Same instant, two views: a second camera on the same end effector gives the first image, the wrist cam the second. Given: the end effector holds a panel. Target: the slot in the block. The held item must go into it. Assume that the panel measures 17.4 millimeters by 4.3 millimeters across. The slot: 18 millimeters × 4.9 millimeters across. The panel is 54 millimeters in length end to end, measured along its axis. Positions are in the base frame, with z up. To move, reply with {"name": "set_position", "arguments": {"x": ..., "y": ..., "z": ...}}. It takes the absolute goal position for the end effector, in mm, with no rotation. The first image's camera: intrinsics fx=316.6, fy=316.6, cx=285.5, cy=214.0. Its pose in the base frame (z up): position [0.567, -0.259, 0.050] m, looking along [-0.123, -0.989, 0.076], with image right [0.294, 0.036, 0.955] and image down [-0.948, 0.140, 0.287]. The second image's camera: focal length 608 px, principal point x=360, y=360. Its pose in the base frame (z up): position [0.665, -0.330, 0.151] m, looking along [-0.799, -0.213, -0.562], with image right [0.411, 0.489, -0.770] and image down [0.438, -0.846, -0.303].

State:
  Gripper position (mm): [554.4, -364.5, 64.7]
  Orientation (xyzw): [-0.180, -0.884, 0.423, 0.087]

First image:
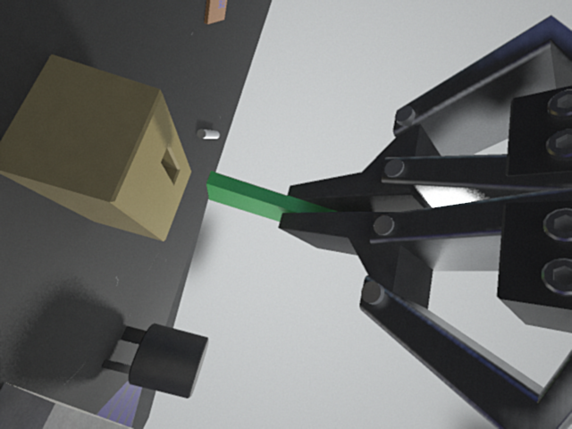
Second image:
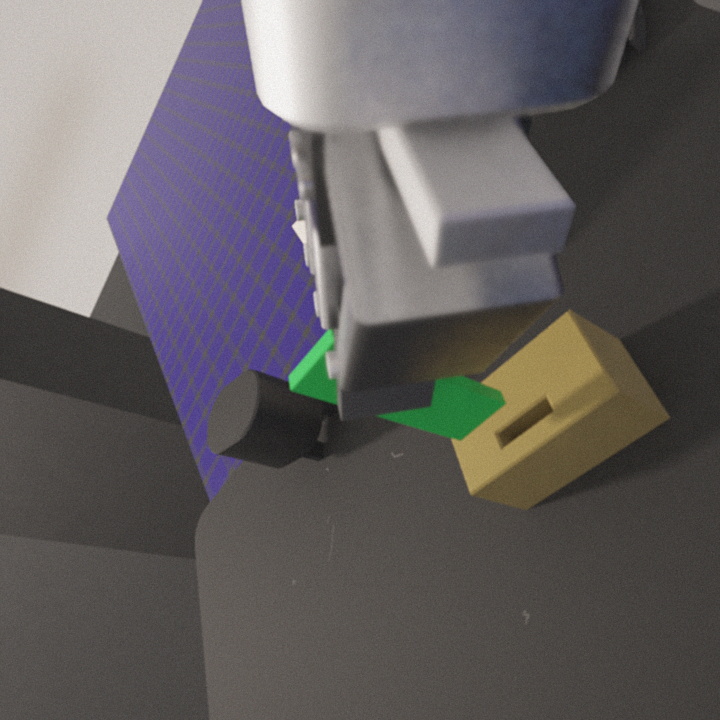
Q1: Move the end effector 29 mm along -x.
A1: {"name": "set_position", "arguments": {"x": 525.4, "y": -364.5, "z": 64.7}}
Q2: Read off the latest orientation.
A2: [-0.180, -0.884, 0.423, 0.087]
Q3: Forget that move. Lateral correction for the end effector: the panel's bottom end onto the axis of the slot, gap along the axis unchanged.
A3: {"name": "set_position", "arguments": {"x": 557.3, "y": -360.8, "z": 64.7}}
